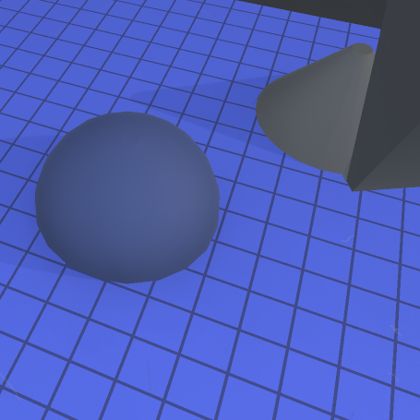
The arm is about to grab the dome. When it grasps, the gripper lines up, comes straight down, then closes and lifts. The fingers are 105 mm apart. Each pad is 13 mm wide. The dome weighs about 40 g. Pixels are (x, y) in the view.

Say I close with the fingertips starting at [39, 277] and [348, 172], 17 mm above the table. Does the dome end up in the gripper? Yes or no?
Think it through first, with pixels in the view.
Way in: clear.
The fingers overlap it by 7 mm from their tips.
They only catch its edge, so the first finger pushes it aside.
Answer: No
